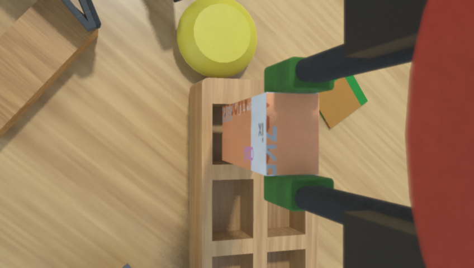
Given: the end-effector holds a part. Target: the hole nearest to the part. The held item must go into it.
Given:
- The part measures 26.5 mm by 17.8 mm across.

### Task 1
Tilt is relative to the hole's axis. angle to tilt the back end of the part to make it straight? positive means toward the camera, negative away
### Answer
-6°
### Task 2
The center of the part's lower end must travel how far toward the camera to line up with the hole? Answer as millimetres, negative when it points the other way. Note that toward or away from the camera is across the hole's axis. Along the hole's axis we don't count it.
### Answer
2.4
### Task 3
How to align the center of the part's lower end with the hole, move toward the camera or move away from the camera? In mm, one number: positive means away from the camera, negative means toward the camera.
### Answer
-2.4
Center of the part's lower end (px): (239, 133)
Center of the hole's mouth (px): (233, 134)
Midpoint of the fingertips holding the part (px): (283, 134)
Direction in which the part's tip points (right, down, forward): [-0.20, 0.00, 0.98]
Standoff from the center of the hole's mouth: 3.1 mm
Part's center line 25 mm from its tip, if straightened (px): (256, 133)
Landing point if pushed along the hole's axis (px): (237, 133)
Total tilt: 6 deg
